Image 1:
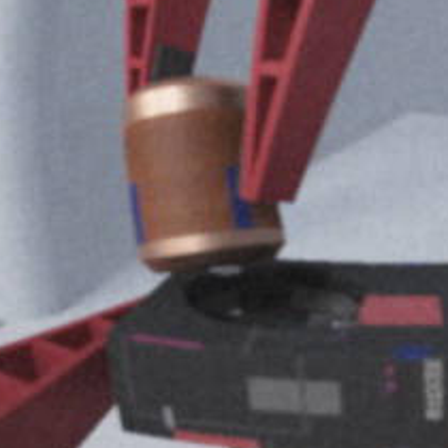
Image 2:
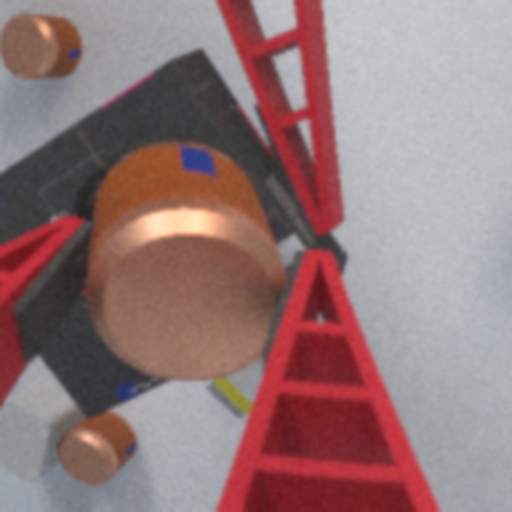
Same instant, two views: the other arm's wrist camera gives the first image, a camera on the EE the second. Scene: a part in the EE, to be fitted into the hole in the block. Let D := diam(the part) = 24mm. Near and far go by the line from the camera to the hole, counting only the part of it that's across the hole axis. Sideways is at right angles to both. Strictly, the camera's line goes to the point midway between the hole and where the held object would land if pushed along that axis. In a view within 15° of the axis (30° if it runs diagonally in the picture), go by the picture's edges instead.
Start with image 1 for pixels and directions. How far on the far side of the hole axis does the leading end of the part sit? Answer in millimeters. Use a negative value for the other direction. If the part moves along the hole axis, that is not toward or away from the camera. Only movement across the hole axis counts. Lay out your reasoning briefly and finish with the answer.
Image 1: leading end at [215, 266], hole at [275, 292]
Image 2: leading end at [177, 213], hole at [158, 250]
Let g be the gap along the axis, d the offset away from image 1's camera, and s the offset to the right in image 1
s ≈ -9.4 mm
In image 1 it looks 4.0 mm out along the axis: 0.94 g + 0.34 d + 0.02 s = 4.0
In image 2 it looks -1.7 mm across the axis (right is positive): 1.0 d + 0.03 s = -1.7
Solving: g = 5.0 mm, d = -1.4 mm
So: -1.4
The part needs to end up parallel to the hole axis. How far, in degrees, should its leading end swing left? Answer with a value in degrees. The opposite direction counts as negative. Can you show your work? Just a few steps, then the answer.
Leading end at [215, 266]
20 mm back along its center line: [196, 143]
If it were straight, that would be at [211, 140]
The difference has a component of 18.0 px left
At about 6.17 px/mm, that's 18.0 / 6.17 = 2.9 mm
Its rear end leans asin(2.9 / 20) = 8° that way, so its leading end points right
So: 8
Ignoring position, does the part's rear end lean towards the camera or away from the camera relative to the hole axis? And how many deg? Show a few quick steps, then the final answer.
If it were straight, the part would be seen about 72° from end-on
It's seen about 92° from end-on
Its rear end leans 92 - 72 = 20° away from the camera, so its leading end points towards the camera
So: away, 20 degrees
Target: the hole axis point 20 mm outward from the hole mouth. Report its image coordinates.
[271, 172]
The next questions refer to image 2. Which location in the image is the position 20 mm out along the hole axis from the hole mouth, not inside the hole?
[110, 297]
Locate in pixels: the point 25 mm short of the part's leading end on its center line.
[188, 296]
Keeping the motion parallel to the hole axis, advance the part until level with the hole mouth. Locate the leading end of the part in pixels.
[187, 204]
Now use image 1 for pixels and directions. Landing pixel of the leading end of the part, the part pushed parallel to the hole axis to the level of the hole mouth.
[217, 295]
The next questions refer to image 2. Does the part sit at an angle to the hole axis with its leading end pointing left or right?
left
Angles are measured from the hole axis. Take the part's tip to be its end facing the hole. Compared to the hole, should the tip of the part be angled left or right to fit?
Right.
